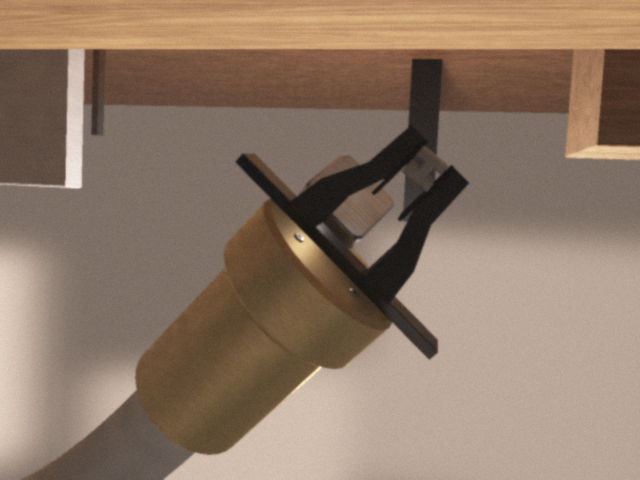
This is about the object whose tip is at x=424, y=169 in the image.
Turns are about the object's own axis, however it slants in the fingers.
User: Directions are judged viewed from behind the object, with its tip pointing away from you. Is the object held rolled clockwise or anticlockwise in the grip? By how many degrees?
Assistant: clockwise, 5 degrees
